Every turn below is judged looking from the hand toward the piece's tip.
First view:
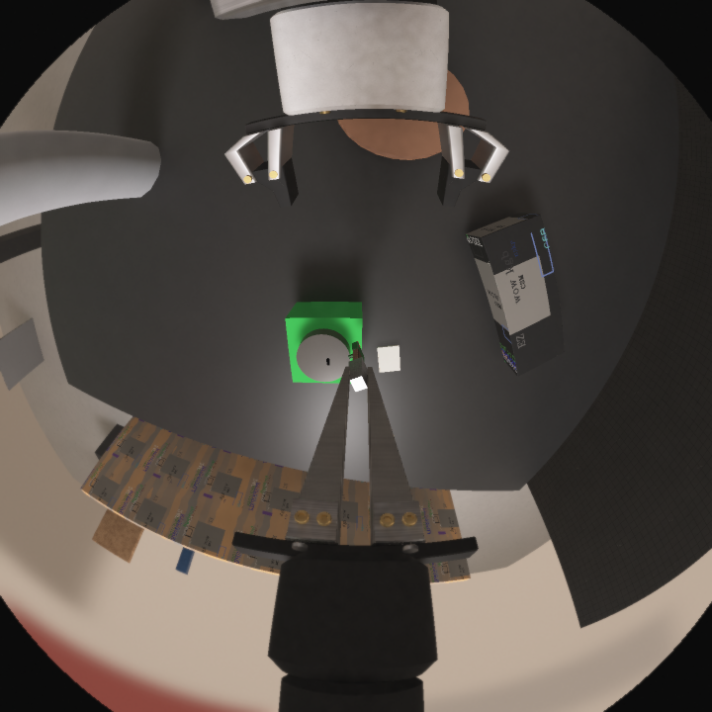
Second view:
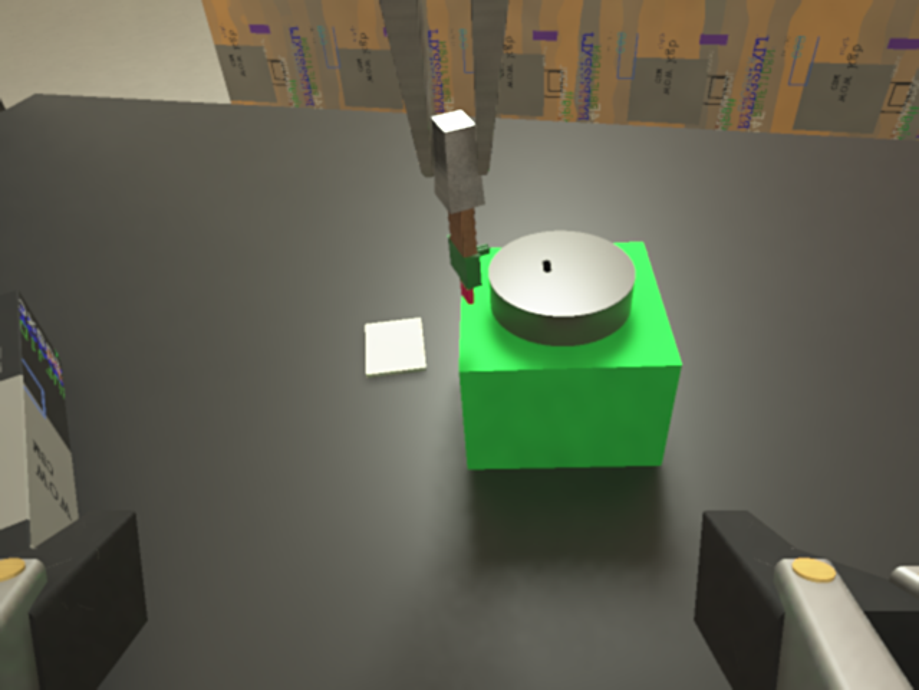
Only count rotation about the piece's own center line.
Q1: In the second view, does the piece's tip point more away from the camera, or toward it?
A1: Away
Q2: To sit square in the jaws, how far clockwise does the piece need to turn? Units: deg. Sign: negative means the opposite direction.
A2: 23
